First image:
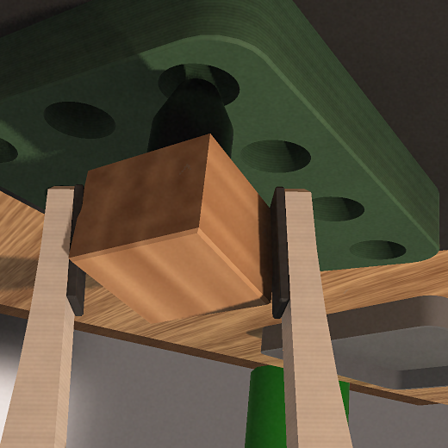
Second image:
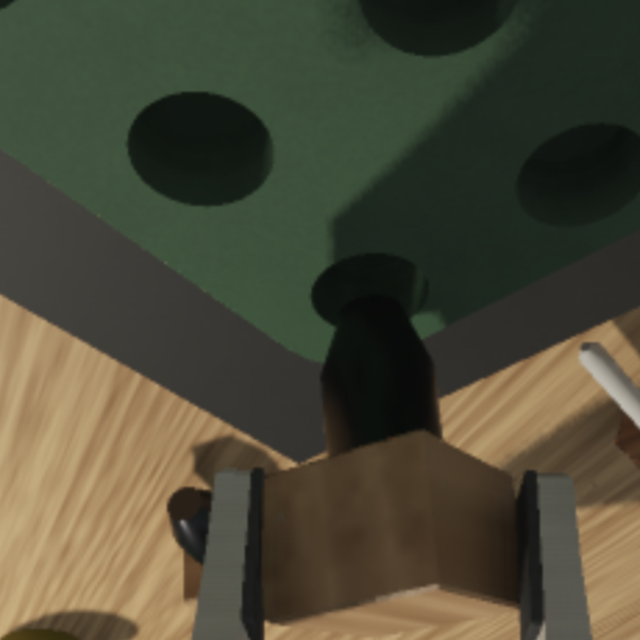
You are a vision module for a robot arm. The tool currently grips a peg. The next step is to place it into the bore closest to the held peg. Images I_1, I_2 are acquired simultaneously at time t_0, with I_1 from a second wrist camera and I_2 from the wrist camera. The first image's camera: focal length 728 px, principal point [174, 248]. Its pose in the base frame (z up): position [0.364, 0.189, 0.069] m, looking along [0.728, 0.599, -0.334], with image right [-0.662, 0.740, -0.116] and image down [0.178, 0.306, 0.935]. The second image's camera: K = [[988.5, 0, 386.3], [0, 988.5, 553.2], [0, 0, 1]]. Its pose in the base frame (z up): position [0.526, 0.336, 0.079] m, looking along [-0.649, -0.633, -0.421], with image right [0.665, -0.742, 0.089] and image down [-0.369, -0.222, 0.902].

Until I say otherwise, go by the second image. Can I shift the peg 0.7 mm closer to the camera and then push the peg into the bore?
Not yet. Swing the peg's back end 12° closer to the camera, pivoting on its leading end. Then make that move, and guide it straight in.
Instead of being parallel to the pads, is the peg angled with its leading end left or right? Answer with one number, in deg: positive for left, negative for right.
6
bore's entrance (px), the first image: [198, 87]
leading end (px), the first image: [197, 94]
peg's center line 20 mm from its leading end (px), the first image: [185, 180]
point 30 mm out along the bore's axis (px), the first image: [180, 237]
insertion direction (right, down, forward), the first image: [0.12, -0.94, 0.33]
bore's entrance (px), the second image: [370, 294]
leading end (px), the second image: [371, 310]
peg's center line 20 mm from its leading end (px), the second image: [386, 458]
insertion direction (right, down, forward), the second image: [-0.09, -0.90, 0.42]
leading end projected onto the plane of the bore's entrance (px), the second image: [370, 298]
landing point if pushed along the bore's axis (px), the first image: [198, 85]
